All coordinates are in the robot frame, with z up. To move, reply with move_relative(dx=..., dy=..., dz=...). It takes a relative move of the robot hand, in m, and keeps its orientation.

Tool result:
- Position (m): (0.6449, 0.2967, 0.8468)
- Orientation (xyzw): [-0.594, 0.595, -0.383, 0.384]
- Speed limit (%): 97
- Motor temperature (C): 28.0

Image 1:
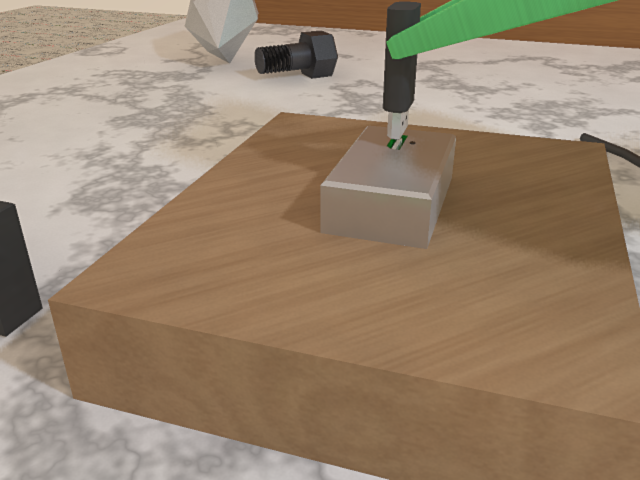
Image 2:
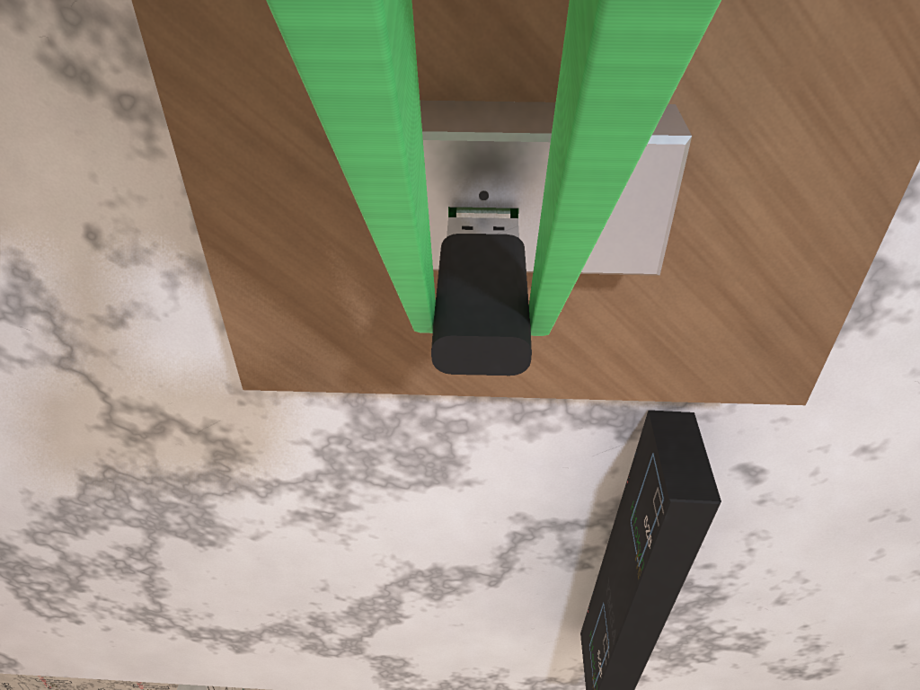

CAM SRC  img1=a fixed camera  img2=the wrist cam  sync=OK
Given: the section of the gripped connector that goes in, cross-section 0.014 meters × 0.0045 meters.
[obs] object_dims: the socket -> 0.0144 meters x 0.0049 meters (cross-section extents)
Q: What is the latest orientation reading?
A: [-0.594, 0.595, -0.383, 0.384]
